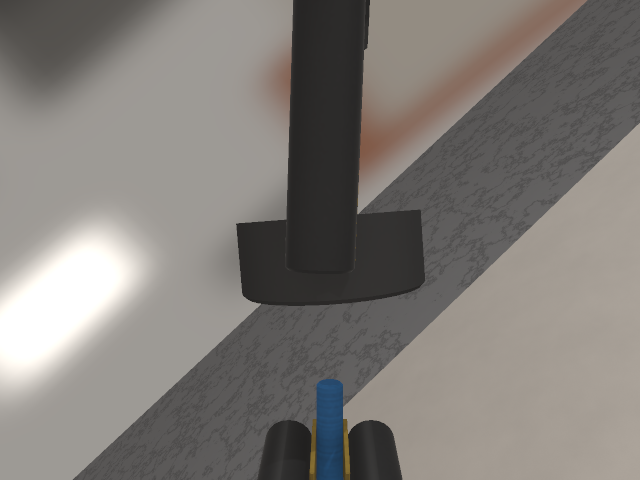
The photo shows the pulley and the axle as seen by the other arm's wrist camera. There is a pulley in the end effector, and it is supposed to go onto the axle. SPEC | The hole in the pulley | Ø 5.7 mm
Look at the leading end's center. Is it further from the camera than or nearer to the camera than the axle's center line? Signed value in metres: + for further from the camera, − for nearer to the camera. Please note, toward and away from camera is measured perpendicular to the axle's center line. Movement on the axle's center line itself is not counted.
-0.0019
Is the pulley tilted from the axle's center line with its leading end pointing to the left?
no
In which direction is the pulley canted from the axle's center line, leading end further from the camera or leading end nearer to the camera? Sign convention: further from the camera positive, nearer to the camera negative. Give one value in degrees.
2
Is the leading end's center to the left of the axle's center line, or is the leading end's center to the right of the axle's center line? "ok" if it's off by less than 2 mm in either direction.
ok
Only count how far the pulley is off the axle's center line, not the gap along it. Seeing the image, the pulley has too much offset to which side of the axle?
The right
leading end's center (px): (333, 288)
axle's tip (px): (329, 382)
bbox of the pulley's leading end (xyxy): [243, 276, 425, 306]
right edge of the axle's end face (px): (340, 382)
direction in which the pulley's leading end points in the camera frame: [0.08, 1.00, 0.06]
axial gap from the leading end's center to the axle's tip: 0.0192 m
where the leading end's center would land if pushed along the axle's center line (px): (334, 384)
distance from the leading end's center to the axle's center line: 0.0021 m
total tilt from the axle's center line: 5°
